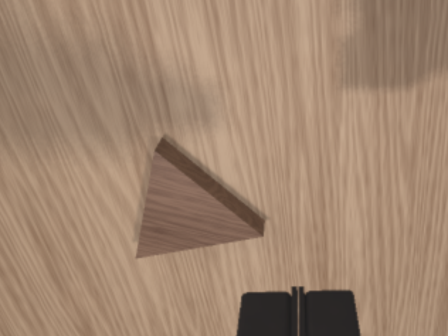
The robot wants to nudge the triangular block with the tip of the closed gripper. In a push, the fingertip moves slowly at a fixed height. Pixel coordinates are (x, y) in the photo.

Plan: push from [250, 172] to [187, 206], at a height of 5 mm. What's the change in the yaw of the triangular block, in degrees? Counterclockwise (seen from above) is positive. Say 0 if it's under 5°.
0
